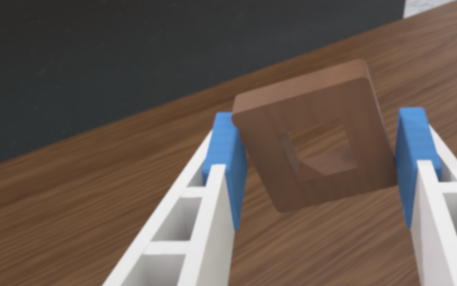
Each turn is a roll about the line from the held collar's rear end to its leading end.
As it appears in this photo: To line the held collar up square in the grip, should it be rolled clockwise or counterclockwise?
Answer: Clockwise

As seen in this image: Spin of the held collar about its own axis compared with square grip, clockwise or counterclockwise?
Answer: Counterclockwise

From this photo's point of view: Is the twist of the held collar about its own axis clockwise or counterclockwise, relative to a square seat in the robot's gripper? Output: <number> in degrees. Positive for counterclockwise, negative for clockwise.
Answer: 17

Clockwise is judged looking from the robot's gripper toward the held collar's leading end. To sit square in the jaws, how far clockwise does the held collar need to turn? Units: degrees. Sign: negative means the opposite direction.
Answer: 17
